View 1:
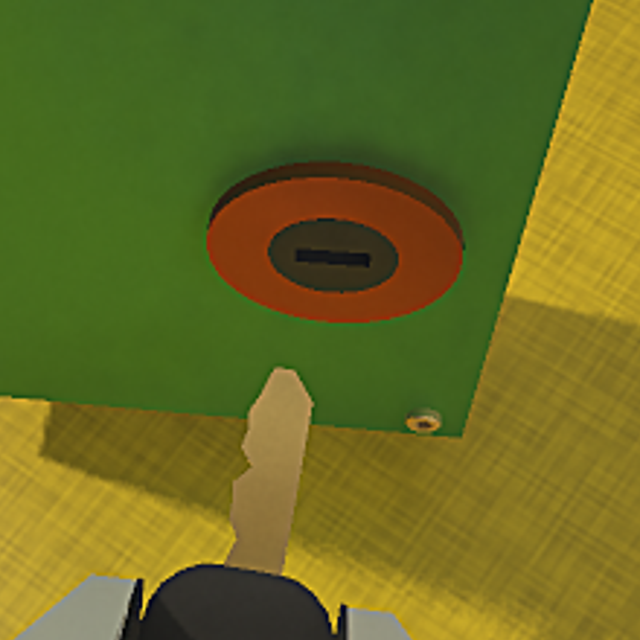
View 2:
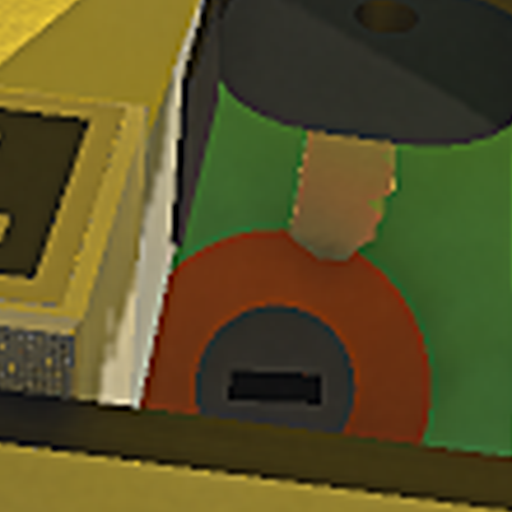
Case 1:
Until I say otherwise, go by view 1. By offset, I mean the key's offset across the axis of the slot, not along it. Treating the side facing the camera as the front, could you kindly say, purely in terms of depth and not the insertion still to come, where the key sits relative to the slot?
Behind it
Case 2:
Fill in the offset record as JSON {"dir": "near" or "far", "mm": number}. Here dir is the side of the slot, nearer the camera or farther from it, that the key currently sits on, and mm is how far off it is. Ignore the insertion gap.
{"dir": "far", "mm": 11.0}
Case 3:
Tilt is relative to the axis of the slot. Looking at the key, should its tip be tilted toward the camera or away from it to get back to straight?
away
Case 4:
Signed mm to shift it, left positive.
-3.6 mm
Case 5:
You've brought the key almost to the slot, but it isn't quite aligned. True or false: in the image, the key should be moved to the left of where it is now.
False
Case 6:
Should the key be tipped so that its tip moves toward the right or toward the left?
Its tip should move toward the left.
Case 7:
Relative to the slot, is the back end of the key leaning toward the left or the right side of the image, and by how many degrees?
Toward the left side, 3.3 degrees
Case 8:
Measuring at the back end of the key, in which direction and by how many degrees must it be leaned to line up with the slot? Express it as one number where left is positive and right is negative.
-3.3°
